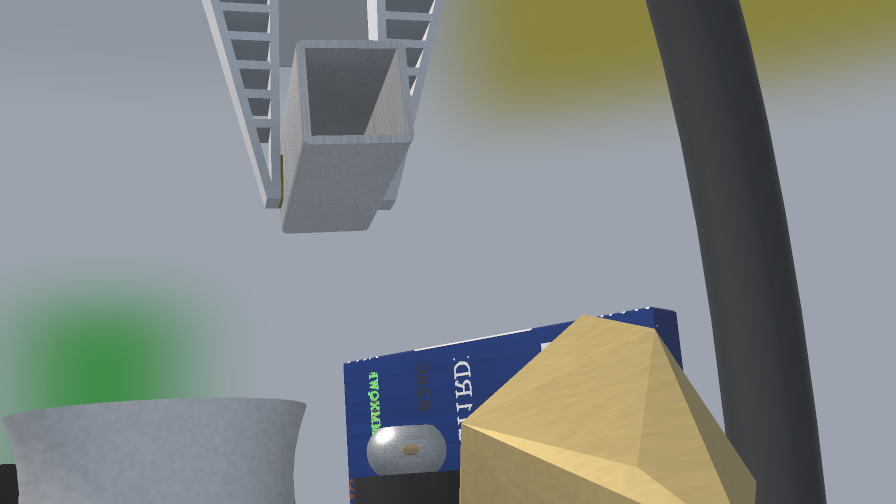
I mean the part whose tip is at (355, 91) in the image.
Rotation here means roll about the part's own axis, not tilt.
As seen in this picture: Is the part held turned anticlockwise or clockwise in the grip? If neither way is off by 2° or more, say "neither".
anticlockwise
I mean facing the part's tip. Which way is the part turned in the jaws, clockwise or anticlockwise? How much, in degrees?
3° anticlockwise
